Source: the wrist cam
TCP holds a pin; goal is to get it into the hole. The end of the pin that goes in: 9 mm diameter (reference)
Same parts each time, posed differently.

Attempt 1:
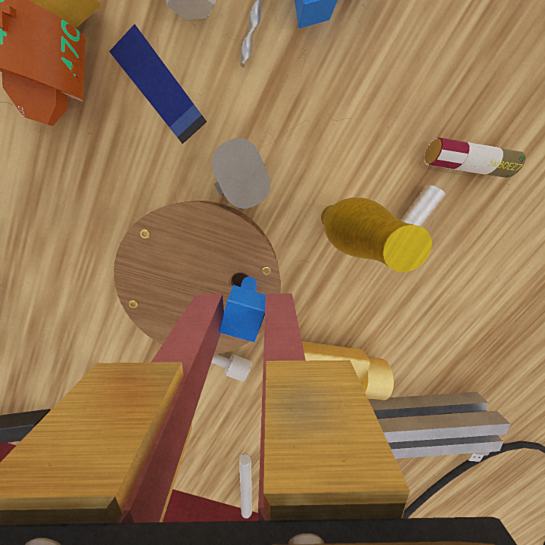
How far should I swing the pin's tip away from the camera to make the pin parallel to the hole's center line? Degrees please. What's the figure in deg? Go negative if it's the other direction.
+1
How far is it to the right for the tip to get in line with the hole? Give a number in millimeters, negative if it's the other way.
-5.6
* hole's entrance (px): [240, 282]
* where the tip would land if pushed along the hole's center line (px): [249, 282]

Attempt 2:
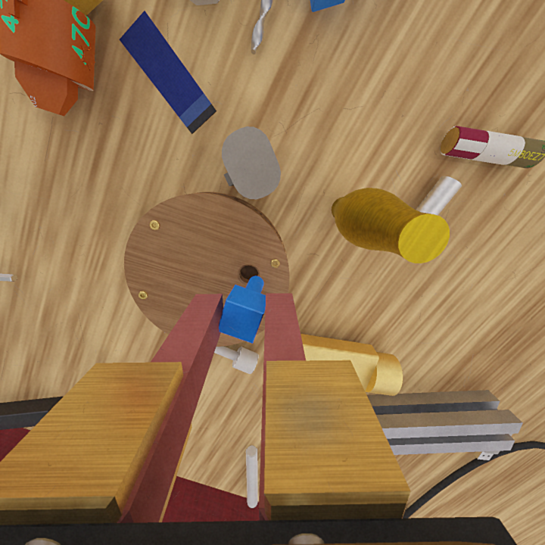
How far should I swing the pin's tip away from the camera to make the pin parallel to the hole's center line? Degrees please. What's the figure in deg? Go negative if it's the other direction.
+2
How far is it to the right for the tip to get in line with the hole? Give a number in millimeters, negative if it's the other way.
-5.4
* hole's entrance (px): [248, 275]
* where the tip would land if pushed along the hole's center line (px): [256, 281]
